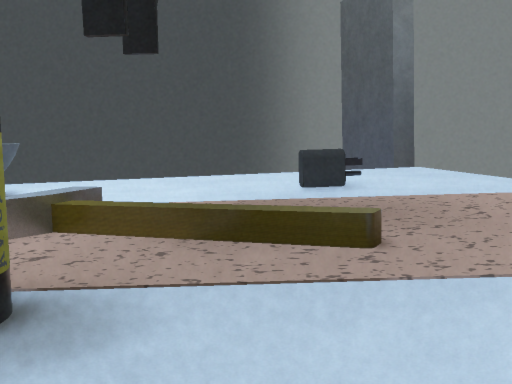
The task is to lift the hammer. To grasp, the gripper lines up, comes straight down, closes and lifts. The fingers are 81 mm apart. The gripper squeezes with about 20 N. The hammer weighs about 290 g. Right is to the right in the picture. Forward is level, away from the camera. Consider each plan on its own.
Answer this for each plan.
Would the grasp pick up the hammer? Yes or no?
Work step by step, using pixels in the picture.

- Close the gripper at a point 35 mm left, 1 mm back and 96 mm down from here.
Open fingertips: [51, 217] and [93, 200]
Their height above the table: 11 mm
Way in: clear.
The fingers overlap it by 11 mm from their tips.
Width at the pads: 58 mm
Once gripped, the pads press on it about 10° from head-on.
Weight: about 290 g
Center of mass: [69, 211], 11 mm horizontally from the middle of where it's gripped
The pads can hold that.
Answer: Yes

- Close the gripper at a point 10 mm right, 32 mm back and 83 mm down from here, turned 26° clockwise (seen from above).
Open fingertips: [89, 198] and [180, 184]
Their height above the table: 24 mm
Way in: clear.
Between the pads: nothing. They close 7 mm short of it.
Answer: No
